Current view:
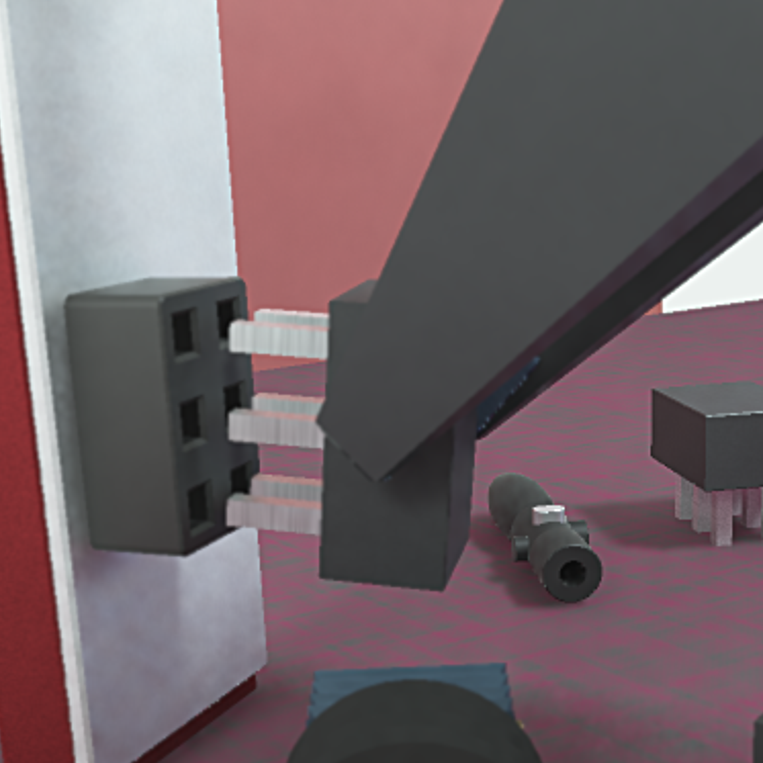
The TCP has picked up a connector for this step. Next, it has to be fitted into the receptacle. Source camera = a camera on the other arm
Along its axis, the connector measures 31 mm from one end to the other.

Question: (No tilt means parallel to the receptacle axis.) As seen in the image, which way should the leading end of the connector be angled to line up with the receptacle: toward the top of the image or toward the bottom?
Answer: bottom
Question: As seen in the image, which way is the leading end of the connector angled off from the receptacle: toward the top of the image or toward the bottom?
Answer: top
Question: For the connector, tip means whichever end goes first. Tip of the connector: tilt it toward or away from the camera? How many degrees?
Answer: Away, 14°
